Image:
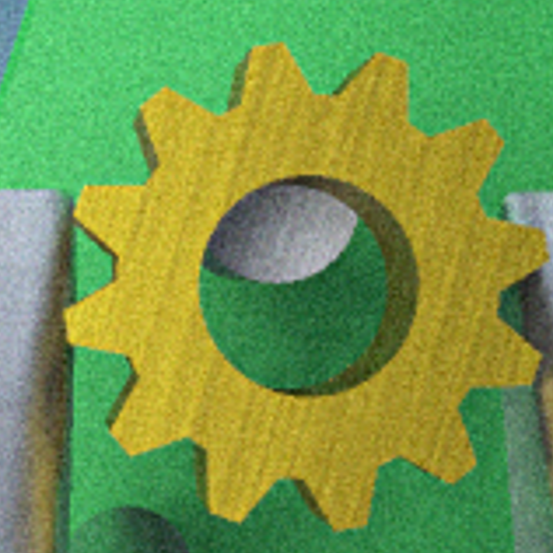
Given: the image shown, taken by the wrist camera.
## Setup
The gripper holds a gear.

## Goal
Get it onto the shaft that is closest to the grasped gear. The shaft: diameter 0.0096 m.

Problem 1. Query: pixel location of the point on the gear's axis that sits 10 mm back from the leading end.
[307, 286]

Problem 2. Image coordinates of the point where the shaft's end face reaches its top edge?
[276, 115]

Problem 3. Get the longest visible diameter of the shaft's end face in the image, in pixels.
167 px

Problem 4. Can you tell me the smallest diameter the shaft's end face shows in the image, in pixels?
165 px

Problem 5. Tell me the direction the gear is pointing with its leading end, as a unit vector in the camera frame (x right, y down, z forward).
[-0.07, 0.03, 1.00]

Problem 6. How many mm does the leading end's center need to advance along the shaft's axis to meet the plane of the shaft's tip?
Unclear from nearly end-on: probably 0 to 4 mm. A side view would help.

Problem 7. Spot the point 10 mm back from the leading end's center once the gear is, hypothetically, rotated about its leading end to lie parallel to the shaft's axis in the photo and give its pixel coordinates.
[299, 287]

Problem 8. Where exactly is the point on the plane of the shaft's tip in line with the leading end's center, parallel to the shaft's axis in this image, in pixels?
[285, 286]

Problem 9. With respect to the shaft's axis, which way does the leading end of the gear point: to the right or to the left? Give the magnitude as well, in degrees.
left, 2°

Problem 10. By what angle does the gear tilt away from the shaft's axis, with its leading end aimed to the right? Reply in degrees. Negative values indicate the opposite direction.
-2

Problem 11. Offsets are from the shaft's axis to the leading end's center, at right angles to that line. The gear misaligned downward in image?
Yes

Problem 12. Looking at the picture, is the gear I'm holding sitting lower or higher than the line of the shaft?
lower
